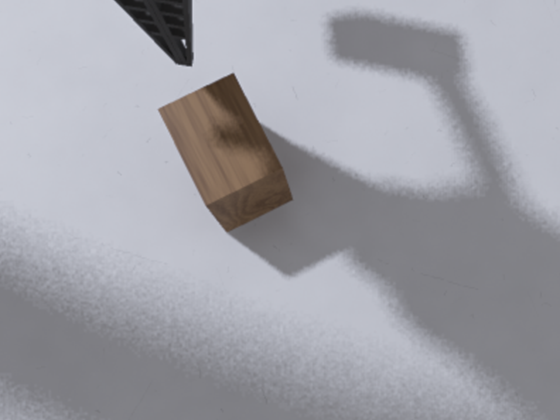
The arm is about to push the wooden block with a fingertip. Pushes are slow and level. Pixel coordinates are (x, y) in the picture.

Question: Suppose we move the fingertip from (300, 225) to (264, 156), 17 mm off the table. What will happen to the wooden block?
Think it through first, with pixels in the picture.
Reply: In the picture, it goes mostly up.
The center of mass is at (229, 157). Projected to the push's height, it's at (232, 163).
The push's line passes right of the center of mass.
Pushing up, right of the center of mass, turns it counterclockwise.
Answer: It slides, and turns counterclockwise by about 25° (seen from above).
